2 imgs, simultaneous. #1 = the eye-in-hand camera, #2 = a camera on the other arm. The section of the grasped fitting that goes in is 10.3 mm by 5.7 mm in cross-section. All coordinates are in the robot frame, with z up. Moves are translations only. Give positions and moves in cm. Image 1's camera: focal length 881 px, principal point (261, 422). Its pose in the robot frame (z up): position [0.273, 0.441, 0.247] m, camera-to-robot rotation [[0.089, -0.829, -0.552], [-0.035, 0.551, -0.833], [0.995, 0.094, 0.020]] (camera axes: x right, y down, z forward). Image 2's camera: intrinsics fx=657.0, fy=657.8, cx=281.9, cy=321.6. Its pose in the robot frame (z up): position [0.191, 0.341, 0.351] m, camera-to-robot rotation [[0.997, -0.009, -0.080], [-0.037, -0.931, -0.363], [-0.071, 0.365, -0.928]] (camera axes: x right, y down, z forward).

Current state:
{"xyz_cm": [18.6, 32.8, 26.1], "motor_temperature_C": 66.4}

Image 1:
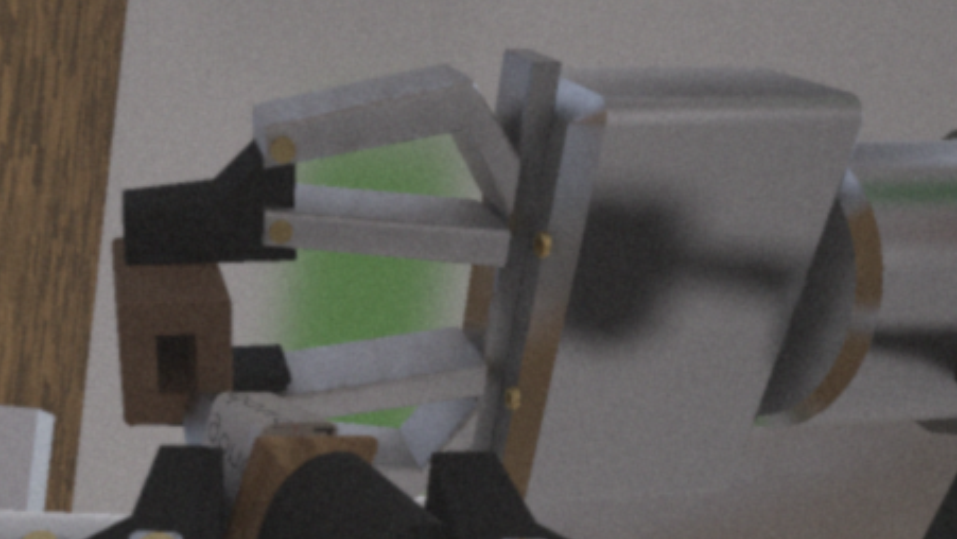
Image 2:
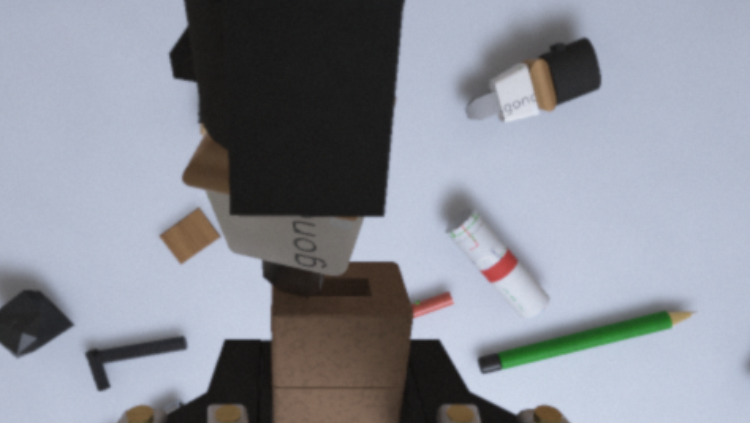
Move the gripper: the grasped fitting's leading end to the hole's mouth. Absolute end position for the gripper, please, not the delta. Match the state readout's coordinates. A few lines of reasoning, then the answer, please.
Now at [18.6, 32.8, 26.1]
Move by [0.8, -0.1, -0.3]
x: 18.6 + 0.8 = 19.4
y: 32.8 - 0.1 = 32.7
z: 26.1 - 0.3 = 25.8
=> [19.4, 32.7, 25.8]
